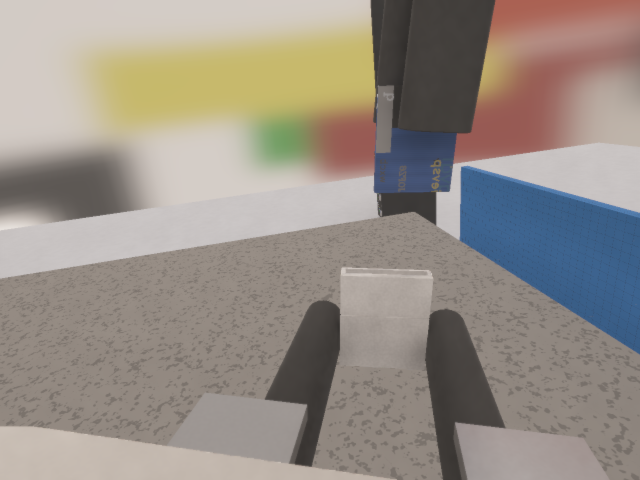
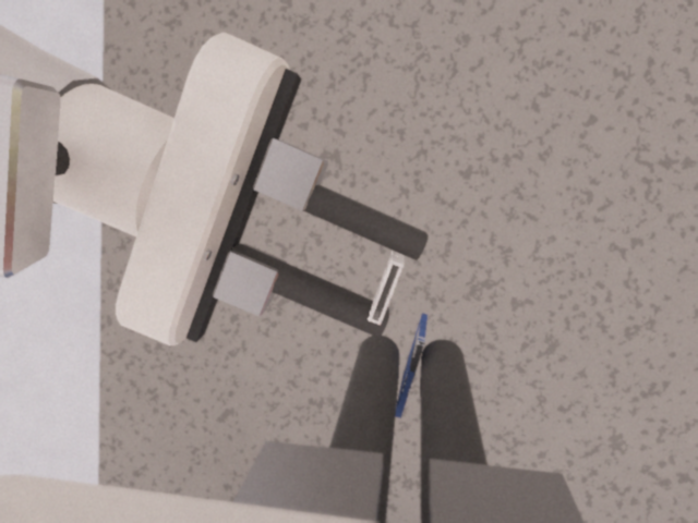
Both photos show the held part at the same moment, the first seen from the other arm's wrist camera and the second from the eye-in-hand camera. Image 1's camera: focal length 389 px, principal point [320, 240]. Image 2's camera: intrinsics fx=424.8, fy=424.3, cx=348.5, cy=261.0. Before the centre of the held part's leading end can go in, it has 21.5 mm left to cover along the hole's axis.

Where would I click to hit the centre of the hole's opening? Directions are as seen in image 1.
[386, 272]
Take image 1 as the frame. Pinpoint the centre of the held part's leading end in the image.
[411, 191]
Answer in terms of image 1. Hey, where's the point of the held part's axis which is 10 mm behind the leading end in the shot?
[413, 160]
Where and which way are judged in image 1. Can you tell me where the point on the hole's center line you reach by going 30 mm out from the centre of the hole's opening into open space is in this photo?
[391, 174]
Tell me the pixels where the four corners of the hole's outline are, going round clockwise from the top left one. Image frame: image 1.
[345, 268], [426, 271], [428, 275], [344, 272]
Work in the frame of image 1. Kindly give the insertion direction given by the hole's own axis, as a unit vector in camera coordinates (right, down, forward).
[0.01, 0.94, 0.35]
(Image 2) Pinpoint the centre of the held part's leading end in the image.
[415, 343]
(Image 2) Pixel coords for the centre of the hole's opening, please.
[385, 293]
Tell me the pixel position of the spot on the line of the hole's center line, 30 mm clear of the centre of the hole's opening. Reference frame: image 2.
[380, 316]
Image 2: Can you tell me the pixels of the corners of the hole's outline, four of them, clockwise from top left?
[392, 264], [399, 266], [378, 321], [371, 319]
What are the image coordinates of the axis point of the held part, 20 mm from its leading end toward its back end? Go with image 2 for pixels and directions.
[411, 365]
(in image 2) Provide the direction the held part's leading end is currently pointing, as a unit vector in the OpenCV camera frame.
[0.21, -0.16, 0.97]
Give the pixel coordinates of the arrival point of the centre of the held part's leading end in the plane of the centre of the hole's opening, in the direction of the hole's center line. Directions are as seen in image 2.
[414, 324]
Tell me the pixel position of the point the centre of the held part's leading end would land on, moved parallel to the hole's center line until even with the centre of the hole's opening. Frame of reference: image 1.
[406, 253]
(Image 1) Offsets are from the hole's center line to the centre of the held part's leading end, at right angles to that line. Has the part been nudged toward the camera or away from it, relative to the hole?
Away from it
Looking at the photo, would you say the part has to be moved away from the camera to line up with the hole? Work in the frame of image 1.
No
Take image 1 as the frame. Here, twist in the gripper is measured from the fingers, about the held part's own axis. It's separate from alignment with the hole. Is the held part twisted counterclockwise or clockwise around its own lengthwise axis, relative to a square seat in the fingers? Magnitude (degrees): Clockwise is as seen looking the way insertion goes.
14° clockwise
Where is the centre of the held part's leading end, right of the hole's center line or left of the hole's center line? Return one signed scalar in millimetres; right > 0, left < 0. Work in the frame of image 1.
6
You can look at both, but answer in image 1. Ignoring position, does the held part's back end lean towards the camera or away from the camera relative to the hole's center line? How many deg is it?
5° towards
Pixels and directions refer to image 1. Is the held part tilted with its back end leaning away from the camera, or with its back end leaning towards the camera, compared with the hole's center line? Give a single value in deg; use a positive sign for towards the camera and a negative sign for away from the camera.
5
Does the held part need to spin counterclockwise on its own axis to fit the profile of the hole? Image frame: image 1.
No
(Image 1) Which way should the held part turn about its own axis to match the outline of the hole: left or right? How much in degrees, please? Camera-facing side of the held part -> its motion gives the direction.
5° left
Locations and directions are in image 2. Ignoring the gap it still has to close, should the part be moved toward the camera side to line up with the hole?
Yes
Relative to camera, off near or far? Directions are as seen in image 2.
Far
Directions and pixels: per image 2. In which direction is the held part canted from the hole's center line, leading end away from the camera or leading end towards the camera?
Away
